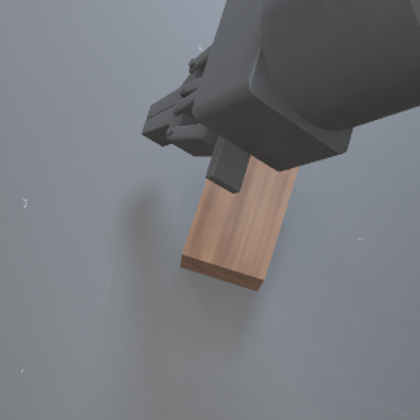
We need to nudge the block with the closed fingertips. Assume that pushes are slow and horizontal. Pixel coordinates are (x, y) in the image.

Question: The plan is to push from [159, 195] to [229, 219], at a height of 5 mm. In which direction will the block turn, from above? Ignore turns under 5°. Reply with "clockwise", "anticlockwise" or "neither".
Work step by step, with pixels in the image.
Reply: In the image, it goes mostly right.
The center of mass is at [239, 216]. Projected to the push's height, it's at [237, 220].
The push's line passes through the center of mass.
Pushing right, through the center of mass, slides it with almost no turn.
Answer: neither
